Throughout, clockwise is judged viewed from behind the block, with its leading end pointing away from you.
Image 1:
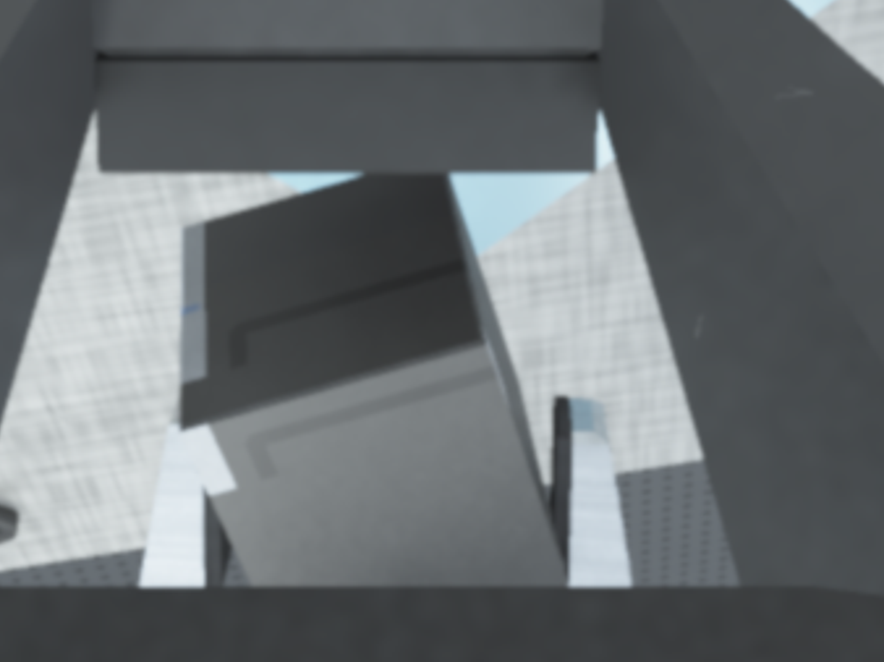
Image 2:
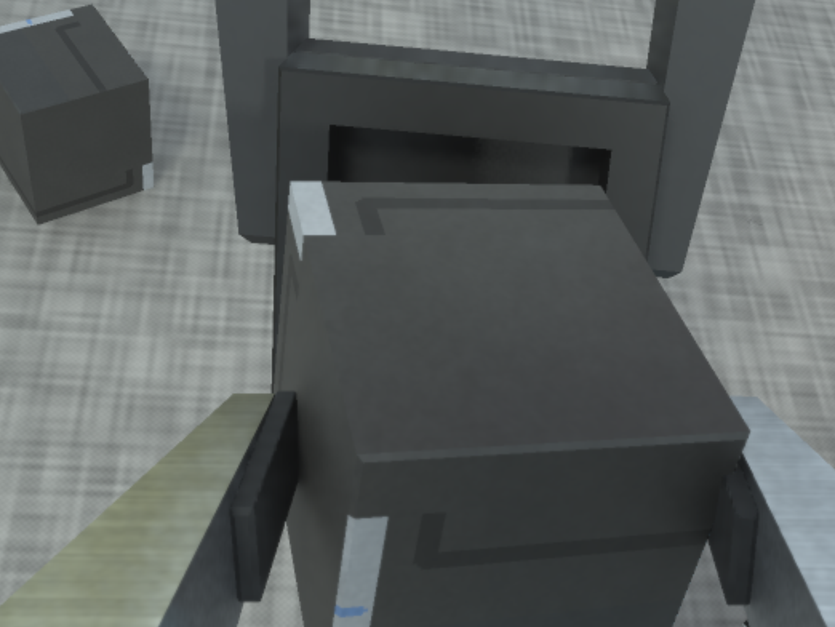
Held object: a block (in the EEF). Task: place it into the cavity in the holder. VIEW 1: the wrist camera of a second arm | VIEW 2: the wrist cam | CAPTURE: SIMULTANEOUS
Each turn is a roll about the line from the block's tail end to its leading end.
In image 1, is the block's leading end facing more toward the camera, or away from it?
Toward

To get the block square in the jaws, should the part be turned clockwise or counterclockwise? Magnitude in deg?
9.8° counterclockwise
